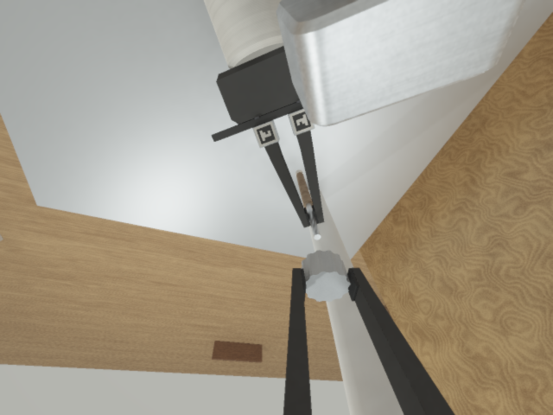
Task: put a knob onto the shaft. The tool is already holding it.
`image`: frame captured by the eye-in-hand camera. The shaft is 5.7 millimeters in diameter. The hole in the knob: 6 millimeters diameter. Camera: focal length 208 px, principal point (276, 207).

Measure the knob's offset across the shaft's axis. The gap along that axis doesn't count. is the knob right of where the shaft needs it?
no
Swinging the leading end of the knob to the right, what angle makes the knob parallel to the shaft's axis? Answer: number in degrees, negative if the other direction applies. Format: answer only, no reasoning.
-2
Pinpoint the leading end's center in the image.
(321, 265)
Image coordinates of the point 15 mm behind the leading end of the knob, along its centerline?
(325, 282)
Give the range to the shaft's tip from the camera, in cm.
18.1 cm
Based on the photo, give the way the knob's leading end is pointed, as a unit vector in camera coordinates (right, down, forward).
[0.03, -0.52, 0.86]
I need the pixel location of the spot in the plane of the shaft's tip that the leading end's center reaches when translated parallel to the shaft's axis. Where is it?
(314, 238)
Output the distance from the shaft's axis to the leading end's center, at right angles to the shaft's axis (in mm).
2.8 mm
